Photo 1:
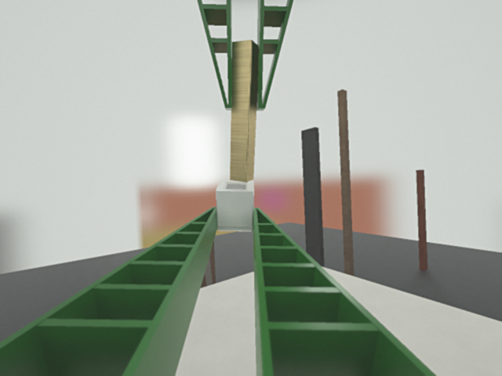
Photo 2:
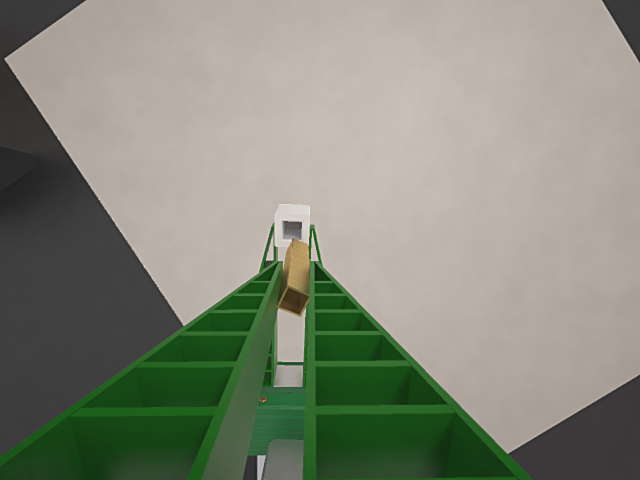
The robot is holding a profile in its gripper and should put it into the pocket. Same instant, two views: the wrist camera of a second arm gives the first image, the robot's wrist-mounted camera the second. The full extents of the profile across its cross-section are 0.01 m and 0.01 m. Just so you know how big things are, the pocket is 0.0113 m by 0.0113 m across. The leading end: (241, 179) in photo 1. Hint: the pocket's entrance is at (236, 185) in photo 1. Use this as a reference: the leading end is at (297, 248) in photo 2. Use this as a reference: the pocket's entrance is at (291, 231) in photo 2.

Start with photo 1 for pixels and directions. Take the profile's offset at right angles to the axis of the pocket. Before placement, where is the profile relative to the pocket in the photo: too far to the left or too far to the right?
It's too far to the right.
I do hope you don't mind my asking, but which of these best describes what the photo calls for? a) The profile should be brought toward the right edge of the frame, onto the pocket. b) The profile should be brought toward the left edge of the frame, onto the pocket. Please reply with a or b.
b
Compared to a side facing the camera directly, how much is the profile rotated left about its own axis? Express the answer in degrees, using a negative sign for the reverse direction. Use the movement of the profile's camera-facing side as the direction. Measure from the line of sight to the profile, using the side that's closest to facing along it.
+25
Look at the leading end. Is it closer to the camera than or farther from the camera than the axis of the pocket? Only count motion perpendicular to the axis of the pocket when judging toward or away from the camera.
Closer
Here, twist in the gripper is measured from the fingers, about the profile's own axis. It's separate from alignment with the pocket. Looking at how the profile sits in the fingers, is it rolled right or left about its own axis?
Left
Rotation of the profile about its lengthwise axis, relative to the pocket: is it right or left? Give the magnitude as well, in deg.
23° left
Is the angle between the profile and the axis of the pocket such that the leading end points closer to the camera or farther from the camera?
Closer
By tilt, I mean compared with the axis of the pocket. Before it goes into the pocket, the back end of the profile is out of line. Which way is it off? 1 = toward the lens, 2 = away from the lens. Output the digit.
2
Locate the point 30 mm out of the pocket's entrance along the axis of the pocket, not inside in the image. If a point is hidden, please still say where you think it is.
(236, 132)
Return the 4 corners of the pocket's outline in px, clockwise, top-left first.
(227, 182), (246, 182), (245, 188), (225, 188)
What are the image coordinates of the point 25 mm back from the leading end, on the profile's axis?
(243, 131)
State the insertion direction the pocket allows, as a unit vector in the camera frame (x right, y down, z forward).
[-0.02, 0.95, 0.32]
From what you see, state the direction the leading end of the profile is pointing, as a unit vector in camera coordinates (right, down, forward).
[-0.04, 0.97, 0.24]
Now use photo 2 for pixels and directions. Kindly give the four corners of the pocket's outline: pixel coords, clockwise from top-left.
(282, 221), (301, 222), (301, 240), (282, 239)
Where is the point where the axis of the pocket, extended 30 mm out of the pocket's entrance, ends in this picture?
(288, 251)
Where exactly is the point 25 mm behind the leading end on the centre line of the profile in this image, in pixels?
(296, 263)
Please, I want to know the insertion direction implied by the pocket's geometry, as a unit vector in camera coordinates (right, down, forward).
[-0.03, -0.35, 0.94]
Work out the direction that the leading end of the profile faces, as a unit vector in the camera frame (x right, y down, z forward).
[-0.05, -0.28, 0.96]
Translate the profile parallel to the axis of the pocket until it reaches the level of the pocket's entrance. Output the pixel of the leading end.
(297, 244)
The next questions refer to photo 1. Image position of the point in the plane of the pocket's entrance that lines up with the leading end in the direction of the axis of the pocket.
(241, 190)
